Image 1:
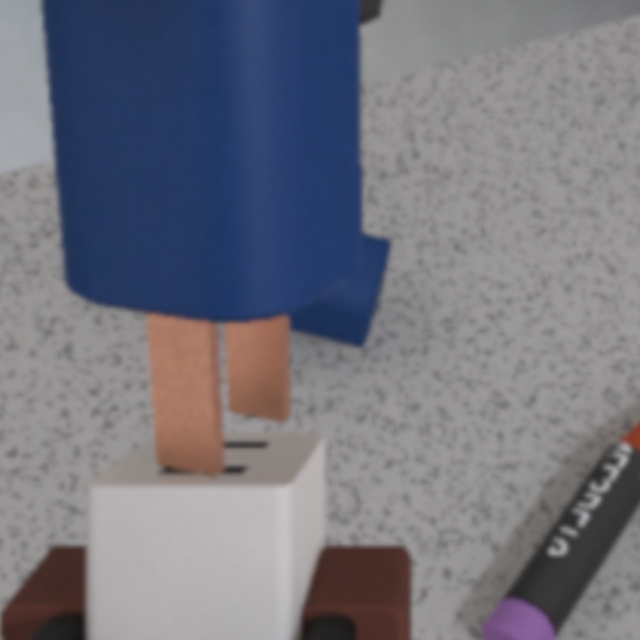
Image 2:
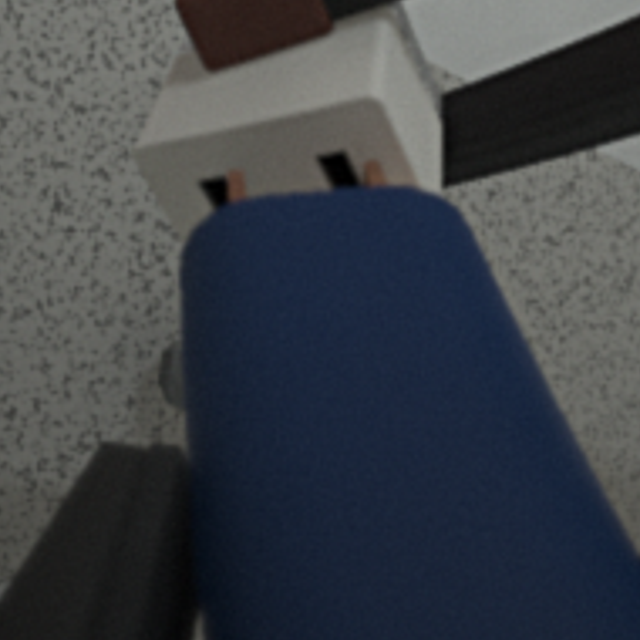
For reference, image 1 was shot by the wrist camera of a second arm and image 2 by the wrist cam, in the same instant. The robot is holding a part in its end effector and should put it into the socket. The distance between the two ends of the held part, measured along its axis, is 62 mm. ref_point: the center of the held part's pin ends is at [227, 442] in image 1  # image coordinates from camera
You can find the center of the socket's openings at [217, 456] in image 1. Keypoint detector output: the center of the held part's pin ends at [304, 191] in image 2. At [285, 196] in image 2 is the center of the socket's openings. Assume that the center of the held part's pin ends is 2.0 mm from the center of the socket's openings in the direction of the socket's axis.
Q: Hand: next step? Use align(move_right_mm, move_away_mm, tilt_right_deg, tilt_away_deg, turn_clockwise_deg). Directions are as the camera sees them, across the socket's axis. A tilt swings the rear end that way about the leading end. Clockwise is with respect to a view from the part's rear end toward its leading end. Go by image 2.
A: align(-1.7, 3.0, -12, 9, -20)

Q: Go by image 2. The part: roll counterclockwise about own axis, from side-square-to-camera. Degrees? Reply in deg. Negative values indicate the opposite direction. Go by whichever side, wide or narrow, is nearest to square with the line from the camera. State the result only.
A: -7
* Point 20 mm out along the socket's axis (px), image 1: [216, 255]
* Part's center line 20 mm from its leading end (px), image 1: [218, 244]
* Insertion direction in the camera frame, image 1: [-0.01, 1.00, 0.04]
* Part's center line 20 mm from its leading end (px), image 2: [335, 325]
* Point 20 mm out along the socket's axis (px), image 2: [253, 343]
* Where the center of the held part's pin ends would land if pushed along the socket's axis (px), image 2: [307, 178]
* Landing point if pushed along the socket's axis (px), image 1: [227, 463]

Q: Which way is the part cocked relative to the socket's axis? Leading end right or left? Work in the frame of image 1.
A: Right

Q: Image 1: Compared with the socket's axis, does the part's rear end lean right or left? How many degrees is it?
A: 2° left

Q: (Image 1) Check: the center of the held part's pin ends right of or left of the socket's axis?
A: Right
